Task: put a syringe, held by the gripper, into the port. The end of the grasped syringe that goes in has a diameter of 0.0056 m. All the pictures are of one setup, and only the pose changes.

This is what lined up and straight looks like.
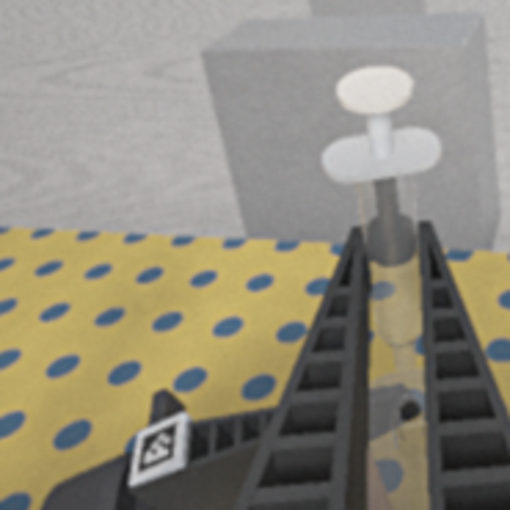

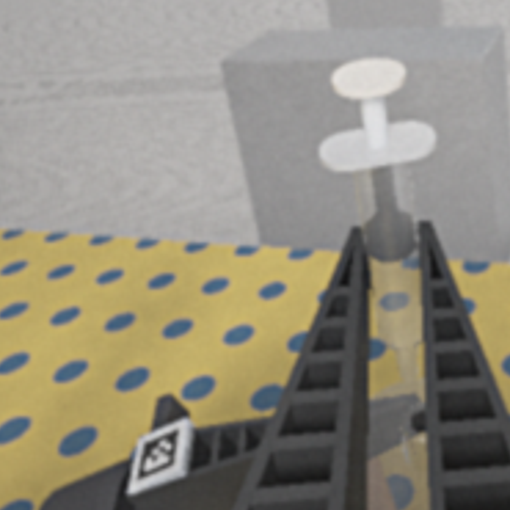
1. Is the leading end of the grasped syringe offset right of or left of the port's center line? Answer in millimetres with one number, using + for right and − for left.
-2.0
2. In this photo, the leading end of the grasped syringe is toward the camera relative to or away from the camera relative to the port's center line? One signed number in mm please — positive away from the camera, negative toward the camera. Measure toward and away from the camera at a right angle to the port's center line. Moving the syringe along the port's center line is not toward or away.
+4.7
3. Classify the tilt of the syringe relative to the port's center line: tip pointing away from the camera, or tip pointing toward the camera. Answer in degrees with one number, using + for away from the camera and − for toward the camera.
-3.8
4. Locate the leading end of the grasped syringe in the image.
[409, 373]
